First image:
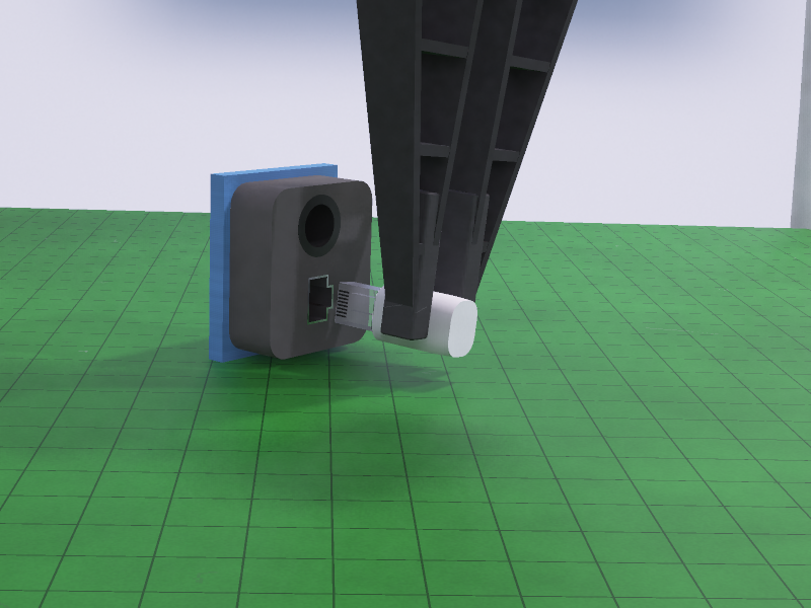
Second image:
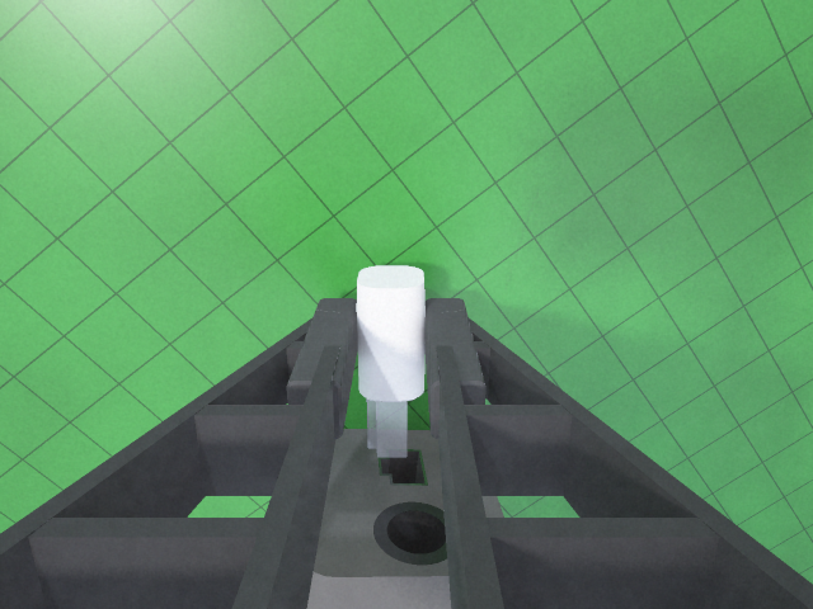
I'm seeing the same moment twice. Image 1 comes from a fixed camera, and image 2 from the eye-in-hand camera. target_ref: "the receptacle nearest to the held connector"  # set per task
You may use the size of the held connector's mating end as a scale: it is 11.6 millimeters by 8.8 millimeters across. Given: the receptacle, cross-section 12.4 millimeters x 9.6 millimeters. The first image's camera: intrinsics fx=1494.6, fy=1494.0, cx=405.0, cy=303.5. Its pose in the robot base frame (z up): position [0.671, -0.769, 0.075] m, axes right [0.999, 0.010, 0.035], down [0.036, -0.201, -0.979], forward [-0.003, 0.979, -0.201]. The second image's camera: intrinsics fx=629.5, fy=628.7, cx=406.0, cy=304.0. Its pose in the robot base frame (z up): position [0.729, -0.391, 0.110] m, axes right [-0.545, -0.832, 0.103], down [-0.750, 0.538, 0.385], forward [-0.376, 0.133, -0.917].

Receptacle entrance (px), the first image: (317, 299)
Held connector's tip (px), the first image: (343, 301)
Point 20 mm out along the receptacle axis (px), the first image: (371, 310)
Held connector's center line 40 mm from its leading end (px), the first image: (461, 328)
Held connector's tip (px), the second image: (392, 443)
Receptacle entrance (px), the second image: (406, 466)
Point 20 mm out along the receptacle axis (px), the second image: (414, 392)
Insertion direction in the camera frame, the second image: [-0.09, 0.92, 0.38]
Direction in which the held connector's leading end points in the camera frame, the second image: [0.00, 0.94, 0.35]
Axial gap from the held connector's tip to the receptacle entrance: 6.3 mm
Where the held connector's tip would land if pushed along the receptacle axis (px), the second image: (390, 465)
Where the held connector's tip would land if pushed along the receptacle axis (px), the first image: (326, 298)

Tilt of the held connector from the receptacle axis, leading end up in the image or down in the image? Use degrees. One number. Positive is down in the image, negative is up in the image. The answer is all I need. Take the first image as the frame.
-1

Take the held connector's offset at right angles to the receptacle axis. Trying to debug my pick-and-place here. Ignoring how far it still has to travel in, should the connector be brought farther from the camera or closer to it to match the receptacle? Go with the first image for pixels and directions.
Closer

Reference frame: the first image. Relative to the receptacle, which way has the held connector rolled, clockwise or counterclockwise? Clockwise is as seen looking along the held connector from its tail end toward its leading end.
Clockwise

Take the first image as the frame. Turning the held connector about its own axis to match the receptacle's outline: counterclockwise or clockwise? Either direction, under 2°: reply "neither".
Counterclockwise

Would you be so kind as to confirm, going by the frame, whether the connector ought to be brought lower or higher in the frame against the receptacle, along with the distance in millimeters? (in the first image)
Lower, 0.8 mm

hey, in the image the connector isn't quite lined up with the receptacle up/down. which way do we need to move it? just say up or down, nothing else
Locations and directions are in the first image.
down

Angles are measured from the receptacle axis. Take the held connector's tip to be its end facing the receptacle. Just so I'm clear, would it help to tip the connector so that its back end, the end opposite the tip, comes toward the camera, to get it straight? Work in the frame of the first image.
Yes
